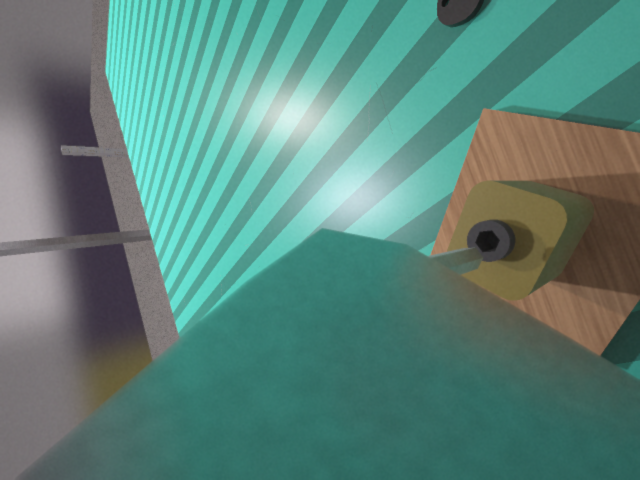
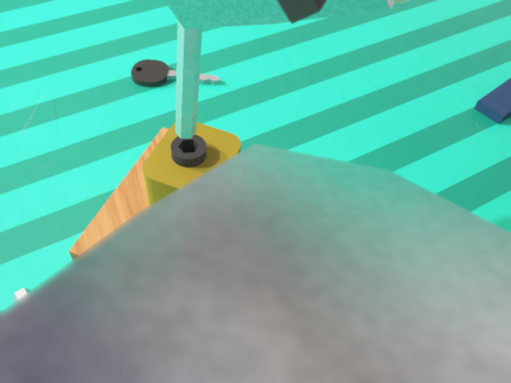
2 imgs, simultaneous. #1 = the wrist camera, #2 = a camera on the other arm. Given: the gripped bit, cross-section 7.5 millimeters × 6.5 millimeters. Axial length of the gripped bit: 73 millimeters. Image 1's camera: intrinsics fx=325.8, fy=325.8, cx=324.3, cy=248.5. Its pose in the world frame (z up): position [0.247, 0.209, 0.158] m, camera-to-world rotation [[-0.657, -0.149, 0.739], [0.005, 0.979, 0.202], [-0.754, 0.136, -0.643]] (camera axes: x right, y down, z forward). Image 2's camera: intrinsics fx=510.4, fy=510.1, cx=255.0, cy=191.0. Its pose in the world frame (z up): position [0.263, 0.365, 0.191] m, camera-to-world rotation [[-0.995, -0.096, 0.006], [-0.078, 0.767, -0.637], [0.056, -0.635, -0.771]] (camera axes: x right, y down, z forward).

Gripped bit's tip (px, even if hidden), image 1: (471, 258)
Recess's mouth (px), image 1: (487, 241)
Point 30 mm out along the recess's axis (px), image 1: (439, 254)
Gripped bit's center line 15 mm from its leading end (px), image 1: (450, 264)
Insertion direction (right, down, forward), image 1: [0.75, -0.14, 0.64]
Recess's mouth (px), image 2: (188, 146)
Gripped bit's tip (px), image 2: (185, 133)
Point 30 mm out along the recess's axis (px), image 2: (184, 84)
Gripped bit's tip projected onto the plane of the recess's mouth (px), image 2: (187, 153)
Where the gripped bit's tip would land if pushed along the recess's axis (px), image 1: (486, 253)
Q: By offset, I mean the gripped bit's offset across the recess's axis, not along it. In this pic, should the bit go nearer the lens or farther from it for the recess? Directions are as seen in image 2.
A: Farther
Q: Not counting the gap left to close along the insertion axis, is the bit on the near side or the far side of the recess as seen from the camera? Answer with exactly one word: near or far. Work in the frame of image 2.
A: near
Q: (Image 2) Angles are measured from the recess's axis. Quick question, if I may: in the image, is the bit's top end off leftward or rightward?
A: It is off 5° rightward.
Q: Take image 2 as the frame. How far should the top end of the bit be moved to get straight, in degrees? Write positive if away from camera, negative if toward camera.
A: -2°
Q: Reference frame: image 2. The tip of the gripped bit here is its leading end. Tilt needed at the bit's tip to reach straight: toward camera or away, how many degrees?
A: Away, 2°
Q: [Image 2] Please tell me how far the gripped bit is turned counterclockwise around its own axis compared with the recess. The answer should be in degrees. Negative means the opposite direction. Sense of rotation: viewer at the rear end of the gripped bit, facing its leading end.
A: -1
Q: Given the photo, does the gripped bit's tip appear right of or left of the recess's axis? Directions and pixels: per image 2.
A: Left
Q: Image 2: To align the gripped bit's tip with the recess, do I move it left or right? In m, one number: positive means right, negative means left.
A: 0.001
